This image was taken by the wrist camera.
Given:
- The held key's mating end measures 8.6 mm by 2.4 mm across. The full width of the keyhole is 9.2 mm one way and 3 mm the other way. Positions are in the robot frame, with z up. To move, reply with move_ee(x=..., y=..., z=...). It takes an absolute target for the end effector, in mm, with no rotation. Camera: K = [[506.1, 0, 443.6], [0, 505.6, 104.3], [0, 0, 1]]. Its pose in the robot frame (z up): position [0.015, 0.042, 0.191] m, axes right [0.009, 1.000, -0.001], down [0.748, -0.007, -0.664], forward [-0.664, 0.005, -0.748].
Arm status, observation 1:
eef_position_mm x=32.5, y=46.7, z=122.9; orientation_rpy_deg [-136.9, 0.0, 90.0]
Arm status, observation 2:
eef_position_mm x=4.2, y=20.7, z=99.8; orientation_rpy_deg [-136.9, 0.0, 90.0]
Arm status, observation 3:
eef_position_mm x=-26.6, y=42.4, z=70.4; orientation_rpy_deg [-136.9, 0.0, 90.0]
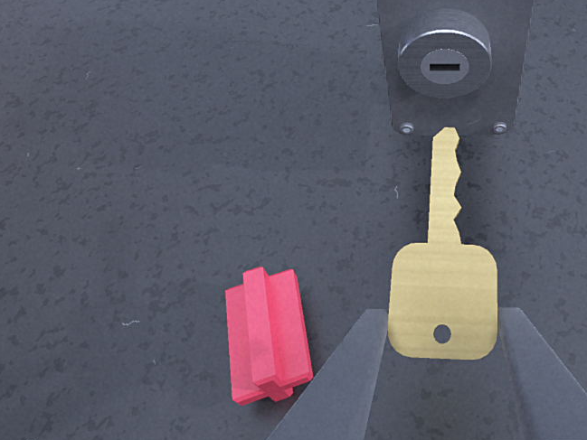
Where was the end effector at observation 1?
x=32.5, y=46.7, z=122.9
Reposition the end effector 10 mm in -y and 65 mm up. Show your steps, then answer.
Now at x=-26.6, y=42.4, z=70.4
Move by x=0.0, y=-10.0, z=65.0
x: -26.6 + 0.0 = -26.6
y: 42.4 - 10.0 = 32.4
z: 70.4 + 65.0 = 135.4
Final answer: move_ee(x=-26.6, y=32.4, z=135.4)
